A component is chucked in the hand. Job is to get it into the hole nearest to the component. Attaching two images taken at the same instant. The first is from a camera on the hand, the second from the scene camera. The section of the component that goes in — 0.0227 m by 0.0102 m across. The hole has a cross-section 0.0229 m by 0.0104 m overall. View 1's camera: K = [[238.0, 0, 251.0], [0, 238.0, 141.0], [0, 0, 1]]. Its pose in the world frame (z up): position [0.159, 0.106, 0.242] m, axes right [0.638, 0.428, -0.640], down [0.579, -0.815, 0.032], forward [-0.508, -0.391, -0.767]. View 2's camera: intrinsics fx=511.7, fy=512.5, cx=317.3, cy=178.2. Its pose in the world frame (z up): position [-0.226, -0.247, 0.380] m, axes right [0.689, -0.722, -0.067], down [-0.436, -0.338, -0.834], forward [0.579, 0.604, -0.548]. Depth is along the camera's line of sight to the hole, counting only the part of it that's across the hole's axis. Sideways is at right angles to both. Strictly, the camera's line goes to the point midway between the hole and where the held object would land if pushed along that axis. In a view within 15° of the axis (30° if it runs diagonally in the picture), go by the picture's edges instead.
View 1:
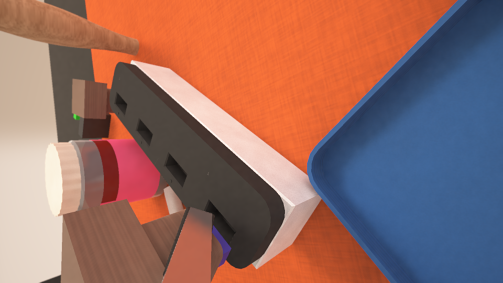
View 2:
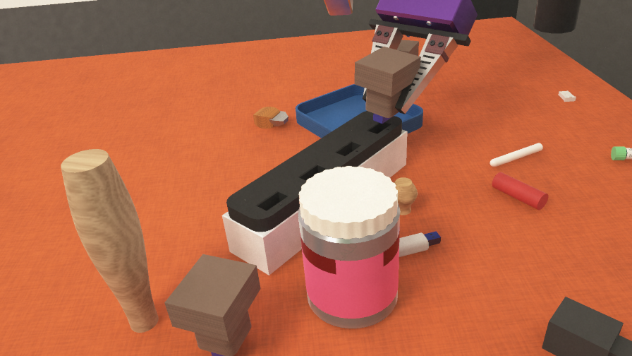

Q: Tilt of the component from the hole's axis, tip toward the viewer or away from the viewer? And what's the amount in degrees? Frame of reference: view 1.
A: 3.8 degrees toward
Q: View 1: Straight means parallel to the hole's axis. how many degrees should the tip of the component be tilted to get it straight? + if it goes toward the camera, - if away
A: -3.8°
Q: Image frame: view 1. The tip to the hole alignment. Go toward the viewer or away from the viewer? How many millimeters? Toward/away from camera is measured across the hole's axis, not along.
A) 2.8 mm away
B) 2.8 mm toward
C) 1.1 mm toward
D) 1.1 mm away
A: A
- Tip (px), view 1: (215, 237)
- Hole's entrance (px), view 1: (218, 222)
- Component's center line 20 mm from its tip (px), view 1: (179, 255)
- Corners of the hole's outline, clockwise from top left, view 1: (209, 201), (234, 231), (227, 245), (203, 214)
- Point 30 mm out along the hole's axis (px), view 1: (166, 242)
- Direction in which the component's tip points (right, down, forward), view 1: [0.68, -0.08, 0.73]
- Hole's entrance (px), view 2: (379, 127)
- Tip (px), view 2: (384, 117)
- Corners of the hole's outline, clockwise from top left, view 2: (367, 130), (382, 120), (391, 123), (377, 133)
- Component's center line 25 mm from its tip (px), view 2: (386, 93)
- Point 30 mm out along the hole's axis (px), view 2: (379, 97)
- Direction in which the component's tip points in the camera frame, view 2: [0.03, 0.80, 0.59]
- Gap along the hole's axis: 7.0 mm
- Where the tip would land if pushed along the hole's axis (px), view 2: (384, 124)
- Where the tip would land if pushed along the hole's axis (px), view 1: (225, 233)
